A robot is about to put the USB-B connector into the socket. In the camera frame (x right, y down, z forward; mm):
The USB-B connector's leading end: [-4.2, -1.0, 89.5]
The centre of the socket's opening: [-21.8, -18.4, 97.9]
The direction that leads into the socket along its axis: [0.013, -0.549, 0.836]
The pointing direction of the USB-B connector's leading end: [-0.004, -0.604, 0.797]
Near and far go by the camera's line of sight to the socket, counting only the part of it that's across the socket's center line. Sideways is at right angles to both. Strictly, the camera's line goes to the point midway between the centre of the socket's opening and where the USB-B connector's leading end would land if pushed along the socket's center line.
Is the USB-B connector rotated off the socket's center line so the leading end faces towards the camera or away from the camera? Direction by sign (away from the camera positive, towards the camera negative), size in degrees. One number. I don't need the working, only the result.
-3
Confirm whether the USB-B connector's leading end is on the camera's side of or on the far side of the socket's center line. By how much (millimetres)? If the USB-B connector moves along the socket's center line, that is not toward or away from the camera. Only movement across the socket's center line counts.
4.0 mm to the far side
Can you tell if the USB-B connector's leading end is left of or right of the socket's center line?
Right
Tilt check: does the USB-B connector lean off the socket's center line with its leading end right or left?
Left
